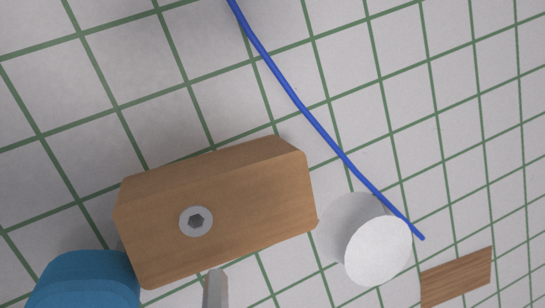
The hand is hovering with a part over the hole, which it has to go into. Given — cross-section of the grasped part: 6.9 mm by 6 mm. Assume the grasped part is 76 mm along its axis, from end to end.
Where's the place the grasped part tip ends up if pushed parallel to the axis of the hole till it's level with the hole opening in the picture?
(199, 214)
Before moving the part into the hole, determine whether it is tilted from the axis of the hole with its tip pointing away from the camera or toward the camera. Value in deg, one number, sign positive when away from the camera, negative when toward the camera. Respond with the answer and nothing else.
4
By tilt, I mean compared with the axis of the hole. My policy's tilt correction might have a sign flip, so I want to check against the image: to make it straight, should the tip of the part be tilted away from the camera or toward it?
The tip should be tilted toward the camera.
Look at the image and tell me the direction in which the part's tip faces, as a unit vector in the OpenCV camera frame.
[-0.15, -0.22, 0.96]
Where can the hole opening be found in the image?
(196, 221)
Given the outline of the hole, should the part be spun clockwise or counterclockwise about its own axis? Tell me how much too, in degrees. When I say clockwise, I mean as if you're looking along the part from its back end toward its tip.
counterclockwise, 12 degrees
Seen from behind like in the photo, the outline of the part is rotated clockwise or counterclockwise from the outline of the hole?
clockwise
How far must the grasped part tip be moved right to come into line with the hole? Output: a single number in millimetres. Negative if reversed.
-1.9
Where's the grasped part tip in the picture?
(216, 277)
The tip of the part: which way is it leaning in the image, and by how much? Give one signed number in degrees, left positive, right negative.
-9°
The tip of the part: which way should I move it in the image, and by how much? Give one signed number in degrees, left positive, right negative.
9°
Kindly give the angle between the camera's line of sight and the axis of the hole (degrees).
26 degrees
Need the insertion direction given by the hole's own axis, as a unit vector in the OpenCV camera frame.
[-0.31, -0.25, 0.92]
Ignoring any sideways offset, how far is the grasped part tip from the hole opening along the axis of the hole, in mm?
45.1 mm
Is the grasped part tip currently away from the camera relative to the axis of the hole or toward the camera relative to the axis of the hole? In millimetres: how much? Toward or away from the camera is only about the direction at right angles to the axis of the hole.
toward, 2.9 mm
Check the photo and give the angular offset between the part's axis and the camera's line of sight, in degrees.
32 degrees
